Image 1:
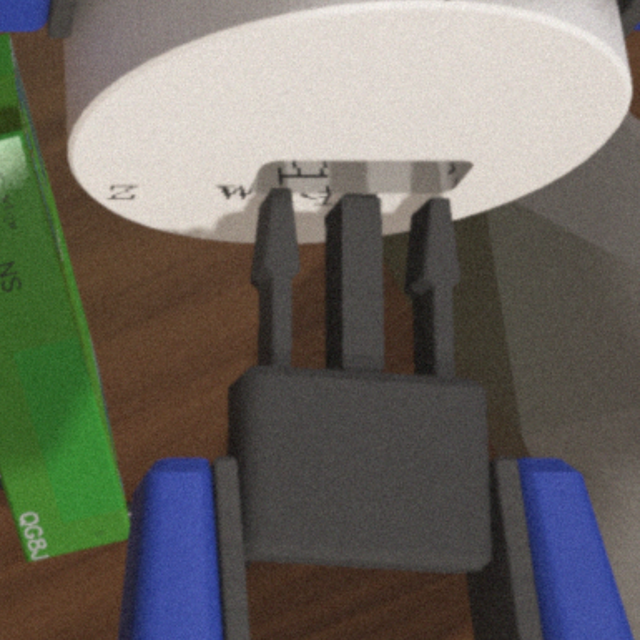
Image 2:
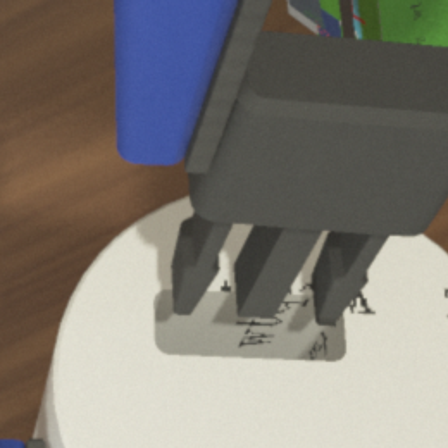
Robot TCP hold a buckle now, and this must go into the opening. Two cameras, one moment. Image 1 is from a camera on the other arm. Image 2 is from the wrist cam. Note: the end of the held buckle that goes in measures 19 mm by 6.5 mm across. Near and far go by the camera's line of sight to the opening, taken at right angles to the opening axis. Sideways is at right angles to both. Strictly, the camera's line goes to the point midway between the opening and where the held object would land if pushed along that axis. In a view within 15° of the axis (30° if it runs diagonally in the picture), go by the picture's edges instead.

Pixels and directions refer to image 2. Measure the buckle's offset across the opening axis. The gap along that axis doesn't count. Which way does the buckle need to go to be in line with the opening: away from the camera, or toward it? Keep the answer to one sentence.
It needs to go toward the camera.
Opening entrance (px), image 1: [359, 177]
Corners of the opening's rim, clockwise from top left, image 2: [153, 288], [342, 296], [347, 362], [155, 354]
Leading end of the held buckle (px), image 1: [352, 202]
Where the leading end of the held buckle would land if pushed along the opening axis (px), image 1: [350, 189]

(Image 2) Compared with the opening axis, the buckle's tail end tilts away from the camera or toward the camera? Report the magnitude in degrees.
Away, 7°

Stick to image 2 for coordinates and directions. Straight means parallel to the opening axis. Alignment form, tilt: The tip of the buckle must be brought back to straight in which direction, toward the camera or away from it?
The tip must be brought back 7° away from the camera.
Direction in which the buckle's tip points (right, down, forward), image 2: [-0.09, 0.47, 0.88]

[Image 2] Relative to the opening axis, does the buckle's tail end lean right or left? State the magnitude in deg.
Right, 1°

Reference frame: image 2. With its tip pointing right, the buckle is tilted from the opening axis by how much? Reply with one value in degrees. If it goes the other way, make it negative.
-1

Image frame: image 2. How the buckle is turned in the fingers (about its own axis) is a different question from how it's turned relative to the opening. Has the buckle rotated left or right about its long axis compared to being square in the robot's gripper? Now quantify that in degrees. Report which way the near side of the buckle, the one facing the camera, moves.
0°

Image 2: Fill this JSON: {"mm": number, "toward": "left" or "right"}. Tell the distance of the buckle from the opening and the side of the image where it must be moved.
{"mm": 1, "toward": "right"}

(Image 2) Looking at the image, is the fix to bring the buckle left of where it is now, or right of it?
The fix is to bring it right.
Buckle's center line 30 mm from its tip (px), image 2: [348, 111]
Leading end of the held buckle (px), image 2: [251, 294]
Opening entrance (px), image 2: [249, 325]
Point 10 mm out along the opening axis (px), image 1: [370, 274]
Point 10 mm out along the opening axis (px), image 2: [272, 281]
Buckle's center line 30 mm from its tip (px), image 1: [355, 508]

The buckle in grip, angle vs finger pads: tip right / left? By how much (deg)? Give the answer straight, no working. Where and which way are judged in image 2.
Left, 4°
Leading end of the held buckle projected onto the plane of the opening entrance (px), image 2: [248, 300]
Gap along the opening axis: 1 mm

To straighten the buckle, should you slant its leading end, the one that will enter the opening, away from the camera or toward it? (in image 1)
away

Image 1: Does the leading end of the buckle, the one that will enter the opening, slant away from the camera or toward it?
toward

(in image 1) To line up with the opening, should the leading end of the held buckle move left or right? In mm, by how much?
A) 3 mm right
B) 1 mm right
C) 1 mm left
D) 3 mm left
B

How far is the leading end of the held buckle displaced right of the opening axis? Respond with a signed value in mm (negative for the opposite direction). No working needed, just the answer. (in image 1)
-1
